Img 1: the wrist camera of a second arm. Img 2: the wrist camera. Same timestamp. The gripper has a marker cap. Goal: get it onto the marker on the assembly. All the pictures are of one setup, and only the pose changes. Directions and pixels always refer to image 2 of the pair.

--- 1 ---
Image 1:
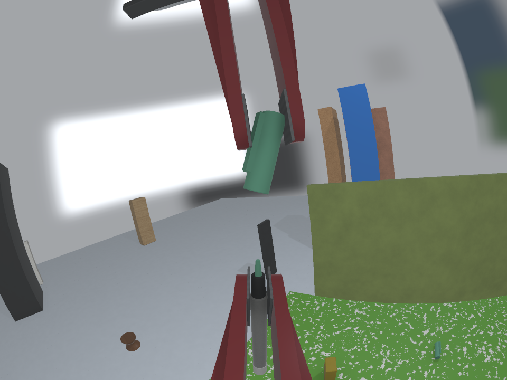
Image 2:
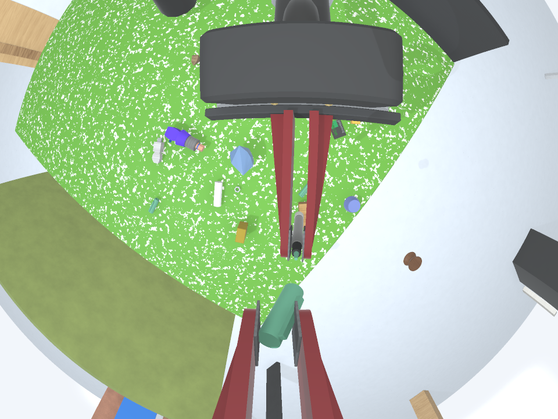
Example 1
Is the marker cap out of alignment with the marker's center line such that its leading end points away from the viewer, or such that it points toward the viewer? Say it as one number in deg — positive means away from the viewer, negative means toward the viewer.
-6
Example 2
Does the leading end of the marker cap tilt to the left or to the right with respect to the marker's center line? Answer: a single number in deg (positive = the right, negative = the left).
15
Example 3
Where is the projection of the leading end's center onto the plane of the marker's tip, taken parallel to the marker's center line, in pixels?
[296, 262]

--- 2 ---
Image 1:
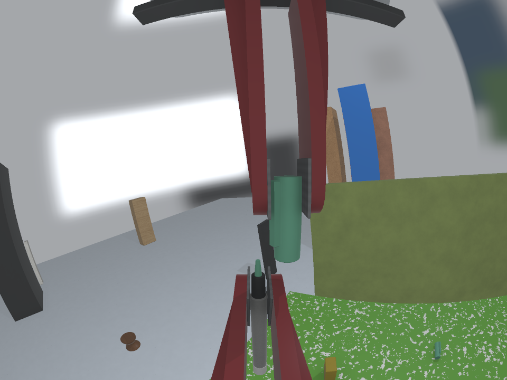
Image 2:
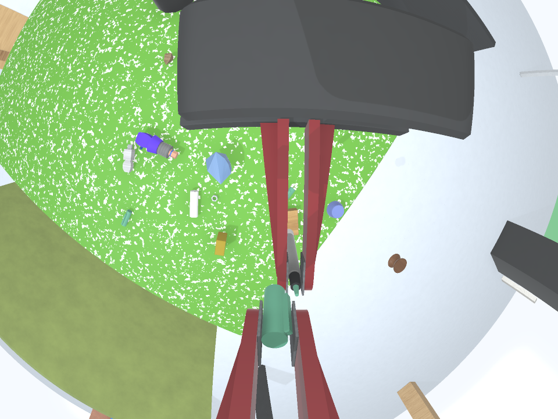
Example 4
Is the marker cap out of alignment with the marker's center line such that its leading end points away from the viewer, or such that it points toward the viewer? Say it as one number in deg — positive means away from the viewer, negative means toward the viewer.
0
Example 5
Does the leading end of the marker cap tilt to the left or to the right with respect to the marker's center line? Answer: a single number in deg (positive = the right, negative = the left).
0
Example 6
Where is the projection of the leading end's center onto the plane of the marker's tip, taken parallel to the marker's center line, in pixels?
[274, 288]
